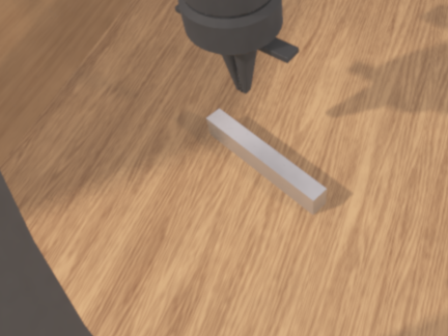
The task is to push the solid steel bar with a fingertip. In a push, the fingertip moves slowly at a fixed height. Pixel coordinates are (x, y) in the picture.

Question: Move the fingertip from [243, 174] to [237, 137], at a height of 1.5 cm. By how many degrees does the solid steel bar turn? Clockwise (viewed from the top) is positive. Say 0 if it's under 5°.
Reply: 11
